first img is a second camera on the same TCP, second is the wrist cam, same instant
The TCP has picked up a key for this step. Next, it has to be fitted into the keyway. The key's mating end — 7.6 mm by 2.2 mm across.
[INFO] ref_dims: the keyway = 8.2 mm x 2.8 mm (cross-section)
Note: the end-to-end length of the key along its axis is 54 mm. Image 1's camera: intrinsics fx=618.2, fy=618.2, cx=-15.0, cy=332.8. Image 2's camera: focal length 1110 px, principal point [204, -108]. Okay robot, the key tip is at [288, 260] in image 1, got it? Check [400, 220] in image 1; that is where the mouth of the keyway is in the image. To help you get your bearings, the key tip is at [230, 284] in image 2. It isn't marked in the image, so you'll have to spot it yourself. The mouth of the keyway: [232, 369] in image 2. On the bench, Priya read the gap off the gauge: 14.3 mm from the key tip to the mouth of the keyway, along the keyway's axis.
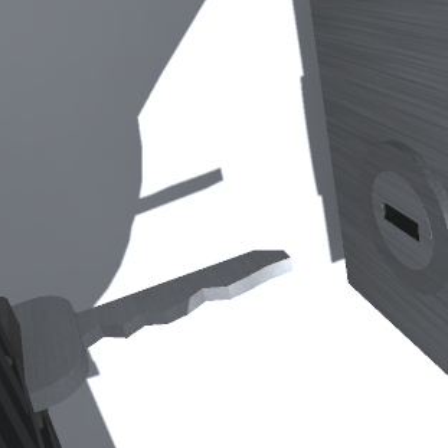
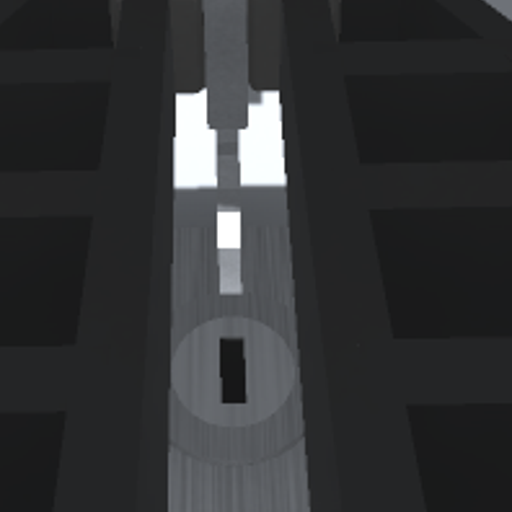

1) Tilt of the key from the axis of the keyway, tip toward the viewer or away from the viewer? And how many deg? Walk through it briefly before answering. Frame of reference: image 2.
If it were straight, the key would be seen about 39° from end-on
It's seen about 39° from end-on
Its rear end leans 39 - 39 = 0°
Answer: 0°
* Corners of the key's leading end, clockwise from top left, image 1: [283, 250], [290, 257], [293, 271], [286, 263]
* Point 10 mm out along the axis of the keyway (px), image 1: [321, 248]
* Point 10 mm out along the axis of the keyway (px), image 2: [231, 310]
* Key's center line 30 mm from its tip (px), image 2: [225, 61]
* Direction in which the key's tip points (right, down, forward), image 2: [0.03, 0.85, 0.53]
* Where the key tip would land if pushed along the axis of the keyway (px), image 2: [232, 369]
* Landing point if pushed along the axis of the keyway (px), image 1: [400, 220]
